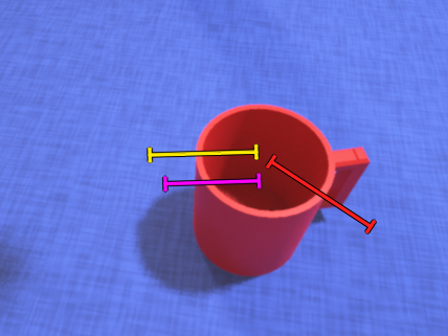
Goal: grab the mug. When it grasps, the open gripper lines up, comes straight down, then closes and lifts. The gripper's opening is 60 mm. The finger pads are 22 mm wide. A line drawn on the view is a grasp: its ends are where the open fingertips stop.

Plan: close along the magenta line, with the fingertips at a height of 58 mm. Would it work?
Yes
